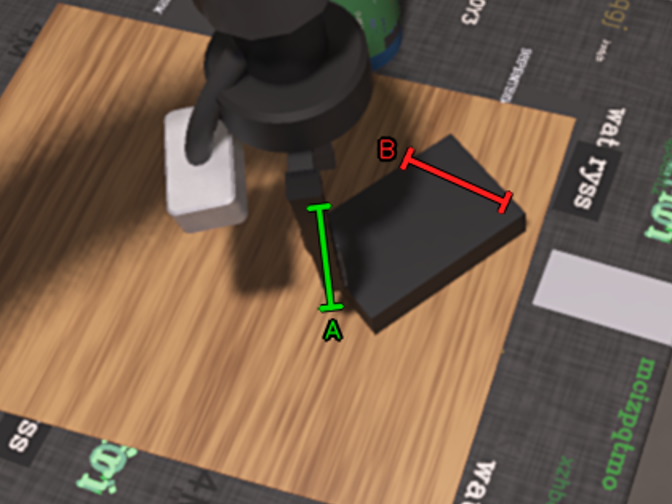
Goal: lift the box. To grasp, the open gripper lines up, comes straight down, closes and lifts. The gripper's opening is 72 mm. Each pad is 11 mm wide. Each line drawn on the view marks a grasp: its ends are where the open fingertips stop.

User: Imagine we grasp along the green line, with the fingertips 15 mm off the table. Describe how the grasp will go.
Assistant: It slips out as the fingers close.
